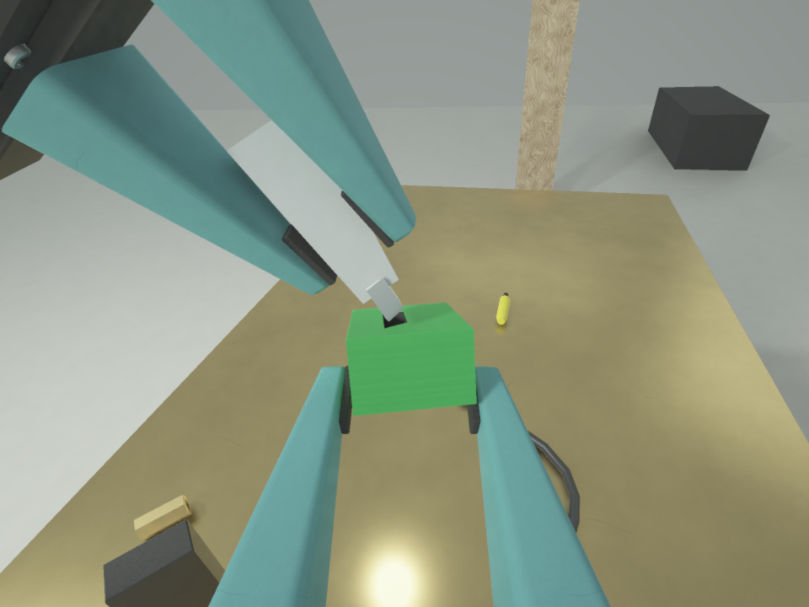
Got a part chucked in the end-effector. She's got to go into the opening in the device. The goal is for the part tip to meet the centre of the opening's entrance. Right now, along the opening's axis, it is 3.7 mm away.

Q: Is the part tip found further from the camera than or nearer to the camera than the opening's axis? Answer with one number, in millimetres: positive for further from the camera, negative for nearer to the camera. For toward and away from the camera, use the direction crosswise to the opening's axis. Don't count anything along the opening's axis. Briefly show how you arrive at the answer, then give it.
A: Tip at [393, 309], opening at [394, 317]
Gap along the axis ≈ 3.7 mm
Pushed straight in, it lands at [394, 321]
Its miss has a component of 4.0 px nearer to the camera
Scale that way ≈ 0.73 px/mm
Offset = 4.0 / 0.73 = 5.5 mm
=> -5.5

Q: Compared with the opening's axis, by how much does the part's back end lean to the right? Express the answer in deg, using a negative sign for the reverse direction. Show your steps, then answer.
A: Tip at [393, 309]
50 mm back along its center line: [287, 155]
If it were straight, that would be at [380, 124]
The difference has a component of 94.9 px to the left
At about 3.8 px/mm, that's 94.9 / 3.8 = 25.0 mm
Its back end leans asin(25.0 / 50) = 30° that way, so its tip points to the right
=> -30

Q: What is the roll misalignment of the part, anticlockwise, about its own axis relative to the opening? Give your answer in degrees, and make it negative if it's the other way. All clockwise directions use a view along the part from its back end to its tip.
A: 1

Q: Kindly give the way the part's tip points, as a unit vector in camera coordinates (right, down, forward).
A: [0.55, 0.81, 0.19]
